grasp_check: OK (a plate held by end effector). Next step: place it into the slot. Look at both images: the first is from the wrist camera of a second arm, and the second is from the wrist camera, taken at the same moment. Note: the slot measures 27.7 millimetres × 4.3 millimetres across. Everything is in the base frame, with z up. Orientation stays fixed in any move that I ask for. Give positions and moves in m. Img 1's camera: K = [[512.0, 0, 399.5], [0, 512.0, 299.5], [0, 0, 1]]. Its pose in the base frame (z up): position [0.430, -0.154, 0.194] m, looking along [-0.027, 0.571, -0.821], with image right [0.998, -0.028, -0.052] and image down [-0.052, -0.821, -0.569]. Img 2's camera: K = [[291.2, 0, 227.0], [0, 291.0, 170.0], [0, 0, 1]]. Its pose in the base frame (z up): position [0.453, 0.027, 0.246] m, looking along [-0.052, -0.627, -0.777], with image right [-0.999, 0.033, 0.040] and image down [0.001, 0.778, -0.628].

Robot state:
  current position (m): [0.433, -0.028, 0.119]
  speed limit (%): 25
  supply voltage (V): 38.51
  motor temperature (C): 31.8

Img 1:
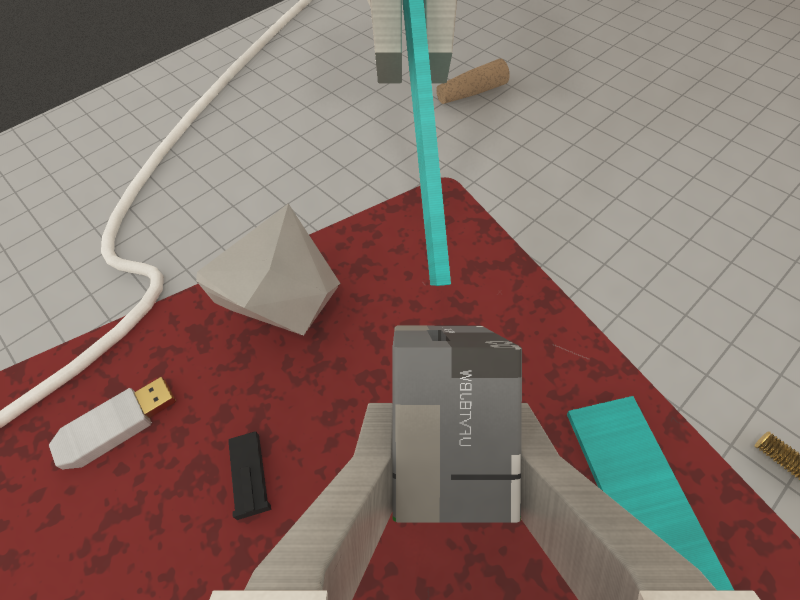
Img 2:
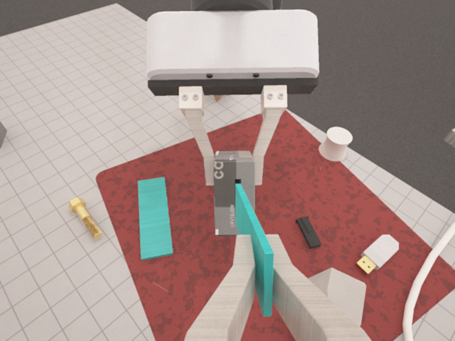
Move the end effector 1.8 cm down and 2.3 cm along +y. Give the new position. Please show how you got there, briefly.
Now at [0.433, -0.028, 0.119]
Move by [0.000, 0.023, -0.018]
x: 0.433 + 0.000 = 0.433
y: -0.028 + 0.023 = -0.005
z: 0.119 - 0.018 = 0.101
Answer: [0.433, -0.005, 0.101]

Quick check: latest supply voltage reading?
38.51 V
